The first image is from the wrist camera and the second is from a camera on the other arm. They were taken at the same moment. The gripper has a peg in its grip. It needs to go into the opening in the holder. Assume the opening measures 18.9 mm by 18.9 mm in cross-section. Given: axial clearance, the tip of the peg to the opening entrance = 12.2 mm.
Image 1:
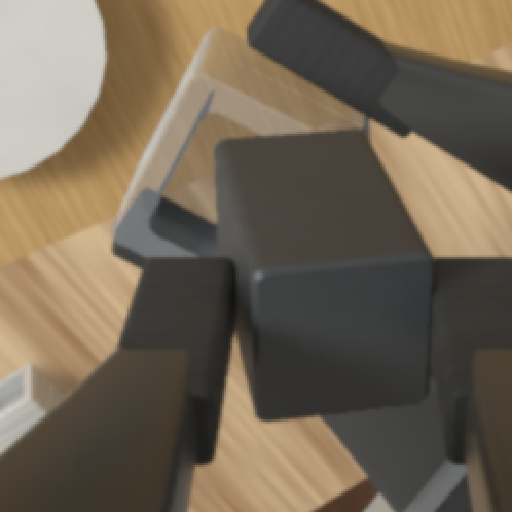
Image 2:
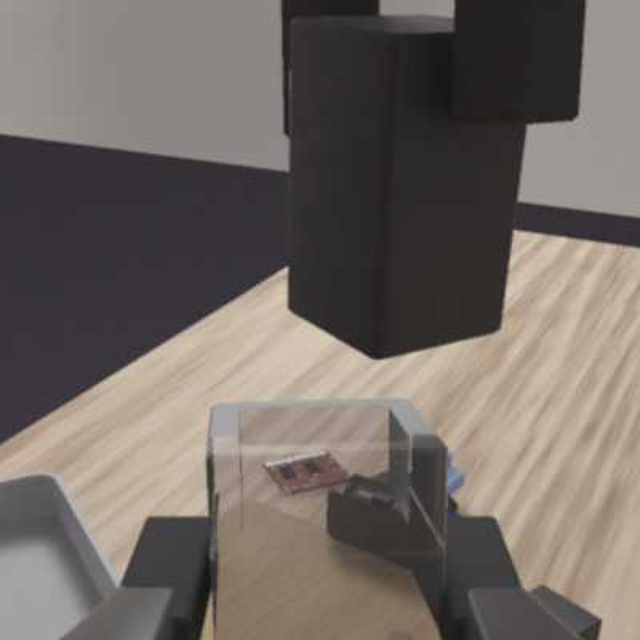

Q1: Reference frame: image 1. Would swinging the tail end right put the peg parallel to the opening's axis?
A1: No

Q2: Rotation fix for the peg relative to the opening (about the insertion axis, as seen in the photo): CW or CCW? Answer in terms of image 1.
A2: CW

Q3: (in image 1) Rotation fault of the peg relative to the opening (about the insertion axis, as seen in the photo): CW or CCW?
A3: CCW

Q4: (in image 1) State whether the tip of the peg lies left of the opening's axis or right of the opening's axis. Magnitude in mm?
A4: Right, 6.0 mm

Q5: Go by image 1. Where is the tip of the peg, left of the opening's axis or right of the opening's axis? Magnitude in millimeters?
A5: Right, 6.0 mm

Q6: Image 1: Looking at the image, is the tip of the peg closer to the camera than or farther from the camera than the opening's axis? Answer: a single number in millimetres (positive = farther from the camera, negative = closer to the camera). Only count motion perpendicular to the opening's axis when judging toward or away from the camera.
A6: -6.3

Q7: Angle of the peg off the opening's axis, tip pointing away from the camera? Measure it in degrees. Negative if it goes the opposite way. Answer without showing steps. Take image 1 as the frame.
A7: -3.4

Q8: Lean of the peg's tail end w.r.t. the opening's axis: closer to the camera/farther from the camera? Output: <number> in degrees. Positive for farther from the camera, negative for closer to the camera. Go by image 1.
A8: 3.4
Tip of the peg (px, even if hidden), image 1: [291, 200]
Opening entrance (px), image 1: [241, 202]
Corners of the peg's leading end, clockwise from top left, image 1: [217, 141], [362, 130], [359, 255], [222, 268]
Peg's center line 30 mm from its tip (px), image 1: [344, 341]
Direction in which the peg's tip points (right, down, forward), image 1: [-0.21, -0.46, 0.86]
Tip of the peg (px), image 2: [392, 321]
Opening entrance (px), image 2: [319, 423]
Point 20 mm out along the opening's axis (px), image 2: [317, 248]
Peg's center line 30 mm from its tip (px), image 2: [412, 23]
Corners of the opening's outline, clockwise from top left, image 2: [238, 407], [386, 403], [412, 441], [239, 446]
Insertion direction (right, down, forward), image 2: [0.01, 0.95, 0.30]
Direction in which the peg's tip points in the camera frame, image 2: [-0.03, 0.87, 0.50]
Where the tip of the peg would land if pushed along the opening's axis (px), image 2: [390, 428]
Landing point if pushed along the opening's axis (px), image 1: [294, 163]

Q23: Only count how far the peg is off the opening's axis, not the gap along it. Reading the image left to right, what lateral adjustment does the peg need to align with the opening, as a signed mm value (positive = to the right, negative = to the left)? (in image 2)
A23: -8.3 mm
